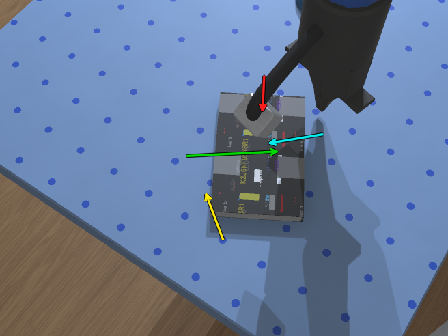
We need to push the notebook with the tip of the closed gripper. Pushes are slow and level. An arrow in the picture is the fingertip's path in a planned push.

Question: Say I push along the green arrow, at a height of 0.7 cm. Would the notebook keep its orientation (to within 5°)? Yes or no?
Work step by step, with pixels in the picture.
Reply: The push goes from (187, 155) to (276, 151).
In the picture, it goes mostly right.
The center of mass is at (259, 154).
The push's line passes through the center of mass.
Pushing right, through the center of mass, slides it with almost no turn.
Answer: Yes
